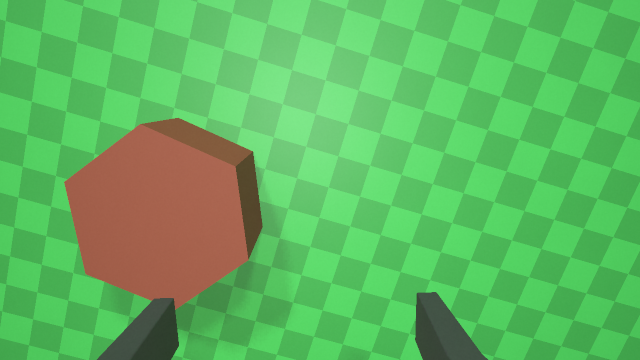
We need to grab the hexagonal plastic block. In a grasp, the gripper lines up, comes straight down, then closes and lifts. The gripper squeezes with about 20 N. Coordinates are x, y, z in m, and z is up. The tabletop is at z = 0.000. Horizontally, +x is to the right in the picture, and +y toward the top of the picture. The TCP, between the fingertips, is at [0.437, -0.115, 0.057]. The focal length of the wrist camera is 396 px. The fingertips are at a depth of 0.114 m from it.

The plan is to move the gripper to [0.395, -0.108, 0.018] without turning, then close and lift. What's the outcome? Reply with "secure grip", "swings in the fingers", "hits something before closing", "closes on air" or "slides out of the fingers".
secure grip
